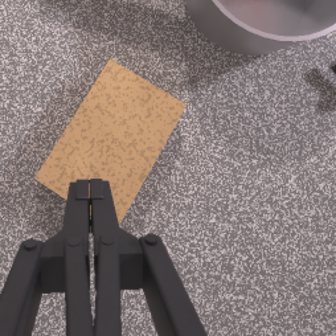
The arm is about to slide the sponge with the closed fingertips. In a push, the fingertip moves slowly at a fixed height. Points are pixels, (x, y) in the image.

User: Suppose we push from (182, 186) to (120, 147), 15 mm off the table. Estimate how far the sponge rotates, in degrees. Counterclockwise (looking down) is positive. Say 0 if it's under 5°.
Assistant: 0
